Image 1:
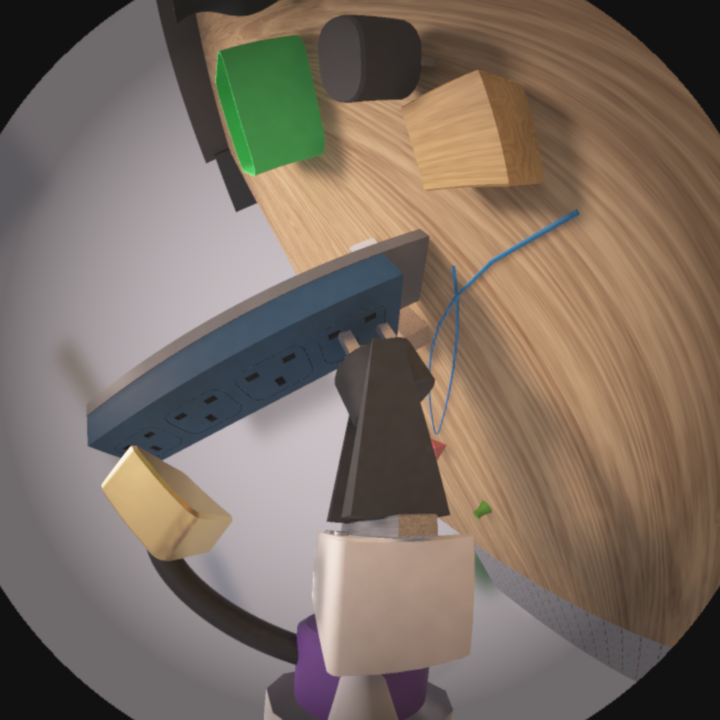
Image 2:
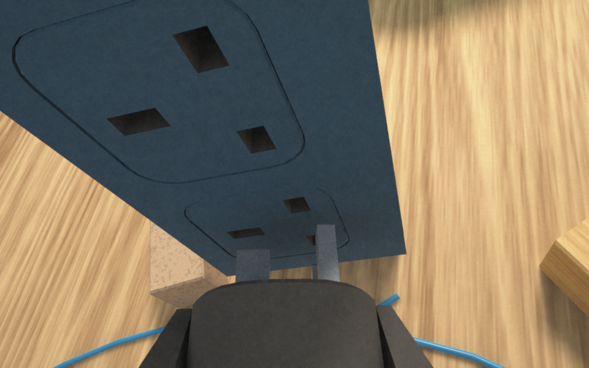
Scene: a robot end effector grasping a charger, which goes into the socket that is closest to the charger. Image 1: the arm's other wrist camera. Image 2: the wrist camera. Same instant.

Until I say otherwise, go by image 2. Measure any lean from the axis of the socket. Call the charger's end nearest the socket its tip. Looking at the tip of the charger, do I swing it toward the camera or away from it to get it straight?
Toward

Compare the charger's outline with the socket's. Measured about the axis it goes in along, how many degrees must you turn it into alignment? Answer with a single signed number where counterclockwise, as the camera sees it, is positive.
+17 degrees

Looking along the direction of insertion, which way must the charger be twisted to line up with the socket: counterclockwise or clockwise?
counterclockwise

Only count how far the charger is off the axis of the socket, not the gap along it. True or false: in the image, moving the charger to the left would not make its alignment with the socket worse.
True

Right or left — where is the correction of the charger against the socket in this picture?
Left

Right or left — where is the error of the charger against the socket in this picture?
Right
